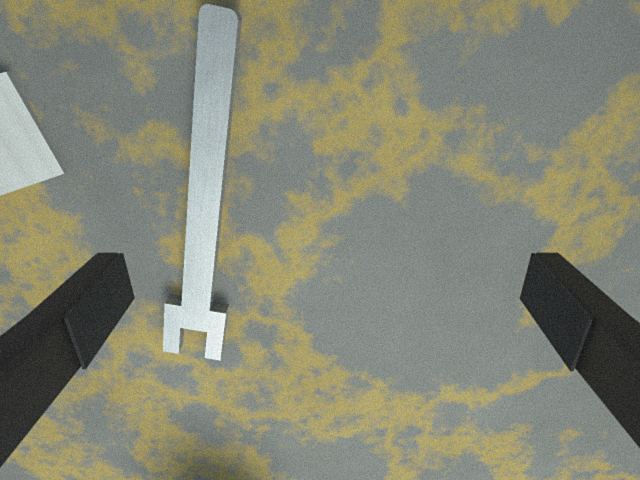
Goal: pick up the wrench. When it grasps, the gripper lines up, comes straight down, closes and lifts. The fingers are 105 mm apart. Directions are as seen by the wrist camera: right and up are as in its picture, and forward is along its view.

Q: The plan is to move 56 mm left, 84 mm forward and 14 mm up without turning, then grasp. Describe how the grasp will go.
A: It's held firmly, and lifts cleanly.

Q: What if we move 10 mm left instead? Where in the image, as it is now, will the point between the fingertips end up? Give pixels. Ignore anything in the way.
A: [286, 276]

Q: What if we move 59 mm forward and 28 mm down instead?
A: [323, 331]

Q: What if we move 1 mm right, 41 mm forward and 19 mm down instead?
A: [326, 318]

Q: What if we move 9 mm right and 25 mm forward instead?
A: [352, 269]

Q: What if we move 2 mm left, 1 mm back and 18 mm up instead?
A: [316, 208]

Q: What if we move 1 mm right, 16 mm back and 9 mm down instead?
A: [331, 320]

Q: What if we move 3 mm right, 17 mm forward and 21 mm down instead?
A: [333, 340]
